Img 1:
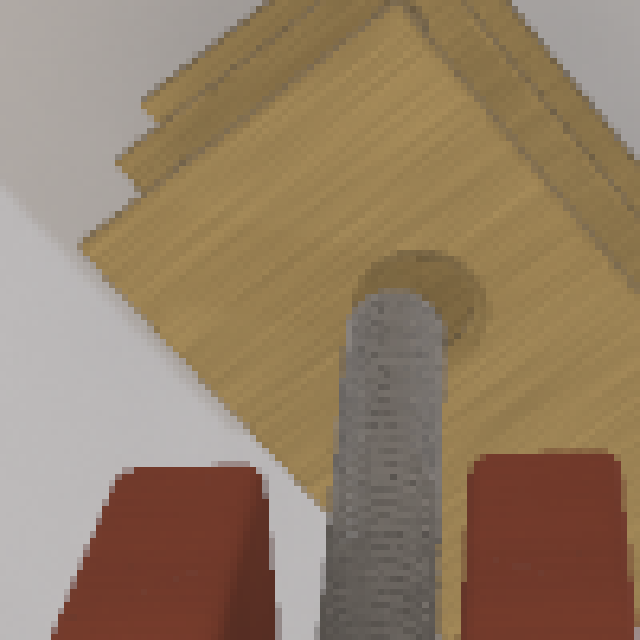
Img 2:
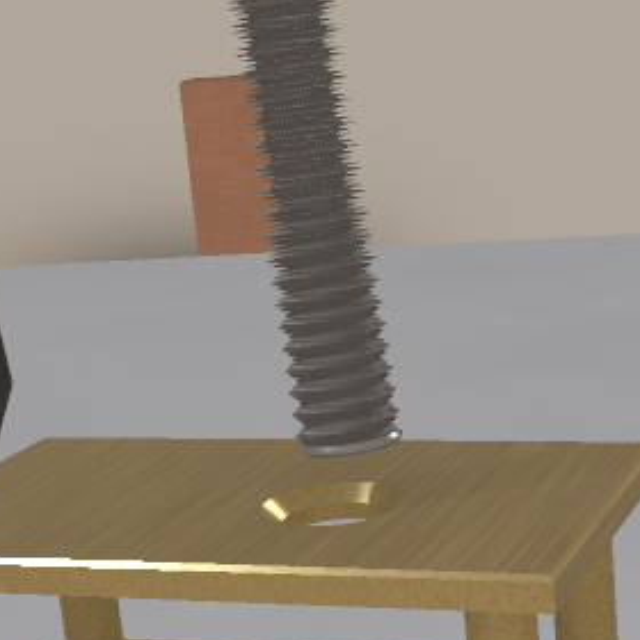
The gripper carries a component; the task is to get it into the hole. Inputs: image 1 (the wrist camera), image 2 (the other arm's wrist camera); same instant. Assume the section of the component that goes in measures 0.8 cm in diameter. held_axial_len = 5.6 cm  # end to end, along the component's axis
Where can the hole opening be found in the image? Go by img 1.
[420, 312]

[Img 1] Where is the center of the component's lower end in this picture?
[395, 330]

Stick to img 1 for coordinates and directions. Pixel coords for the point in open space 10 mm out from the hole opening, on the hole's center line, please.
[415, 365]

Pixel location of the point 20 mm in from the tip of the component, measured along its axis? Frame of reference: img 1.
[387, 470]

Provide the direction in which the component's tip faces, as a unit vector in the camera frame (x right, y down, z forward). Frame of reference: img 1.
[-0.03, -0.51, 0.86]

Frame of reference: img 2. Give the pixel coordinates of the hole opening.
[334, 503]

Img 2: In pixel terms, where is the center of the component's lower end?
[351, 446]

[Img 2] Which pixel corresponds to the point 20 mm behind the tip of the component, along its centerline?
[309, 177]

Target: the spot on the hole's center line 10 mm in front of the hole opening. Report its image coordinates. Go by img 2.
[321, 372]

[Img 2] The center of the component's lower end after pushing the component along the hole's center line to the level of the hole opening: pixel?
[356, 498]

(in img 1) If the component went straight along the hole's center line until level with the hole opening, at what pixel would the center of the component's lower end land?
[397, 309]

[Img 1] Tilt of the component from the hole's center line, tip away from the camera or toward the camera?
toward

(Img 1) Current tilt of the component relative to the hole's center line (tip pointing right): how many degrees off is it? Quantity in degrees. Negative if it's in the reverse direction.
-1.5

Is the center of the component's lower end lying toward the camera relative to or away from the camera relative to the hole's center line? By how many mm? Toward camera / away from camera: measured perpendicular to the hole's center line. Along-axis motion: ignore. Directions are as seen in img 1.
0.0 mm

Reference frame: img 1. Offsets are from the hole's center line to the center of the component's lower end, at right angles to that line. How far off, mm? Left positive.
1.8 mm

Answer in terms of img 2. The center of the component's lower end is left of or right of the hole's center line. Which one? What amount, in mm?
1.7 mm right

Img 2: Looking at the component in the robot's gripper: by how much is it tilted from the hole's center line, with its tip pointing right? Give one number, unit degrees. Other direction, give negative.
3.4
